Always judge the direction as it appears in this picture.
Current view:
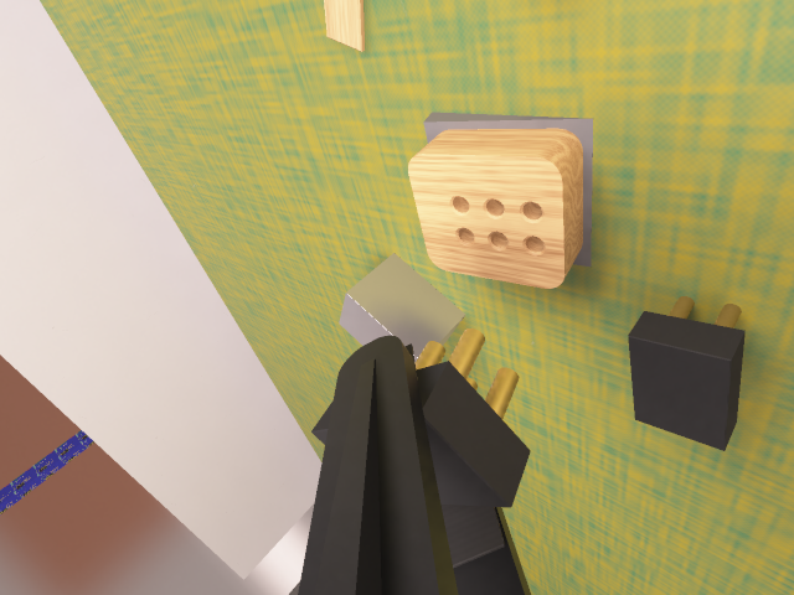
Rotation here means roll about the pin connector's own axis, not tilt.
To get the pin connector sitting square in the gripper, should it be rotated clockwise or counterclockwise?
clockwise
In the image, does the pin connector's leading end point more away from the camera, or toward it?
away
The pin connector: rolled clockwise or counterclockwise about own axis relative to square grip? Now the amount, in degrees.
counterclockwise, 11 degrees
